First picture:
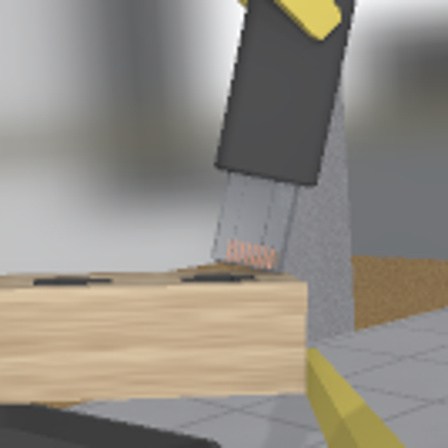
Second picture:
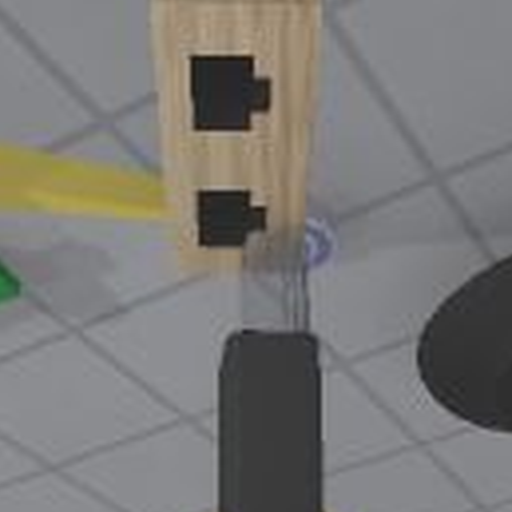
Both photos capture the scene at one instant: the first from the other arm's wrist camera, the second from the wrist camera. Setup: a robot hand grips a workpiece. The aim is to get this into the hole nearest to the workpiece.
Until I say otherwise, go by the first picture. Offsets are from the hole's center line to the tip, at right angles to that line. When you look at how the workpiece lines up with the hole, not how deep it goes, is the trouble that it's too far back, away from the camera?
Yes
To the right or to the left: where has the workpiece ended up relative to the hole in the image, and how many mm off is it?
To the right, 4.5 mm
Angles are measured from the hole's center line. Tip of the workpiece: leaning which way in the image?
Left
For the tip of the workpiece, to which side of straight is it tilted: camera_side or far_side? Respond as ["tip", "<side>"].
["tip", "camera_side"]
